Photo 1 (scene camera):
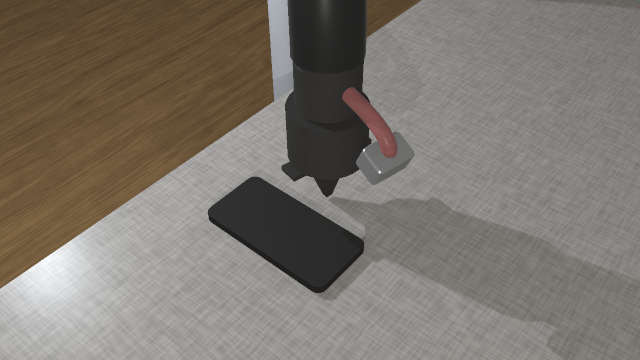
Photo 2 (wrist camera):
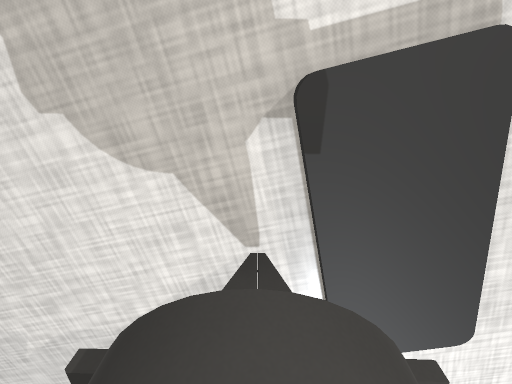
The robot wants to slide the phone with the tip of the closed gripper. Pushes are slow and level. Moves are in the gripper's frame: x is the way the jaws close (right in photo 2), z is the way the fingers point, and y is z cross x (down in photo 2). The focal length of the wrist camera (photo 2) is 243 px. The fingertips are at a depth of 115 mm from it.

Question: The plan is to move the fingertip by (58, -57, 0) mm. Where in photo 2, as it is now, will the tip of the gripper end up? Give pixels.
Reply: (414, 139)

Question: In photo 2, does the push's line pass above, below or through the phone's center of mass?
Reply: Above it

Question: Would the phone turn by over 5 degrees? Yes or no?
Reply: Yes

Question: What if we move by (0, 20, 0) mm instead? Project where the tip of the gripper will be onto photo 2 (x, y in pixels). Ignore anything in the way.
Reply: (256, 290)

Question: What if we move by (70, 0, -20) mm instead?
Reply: (433, 295)

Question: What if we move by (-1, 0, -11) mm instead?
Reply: (256, 274)
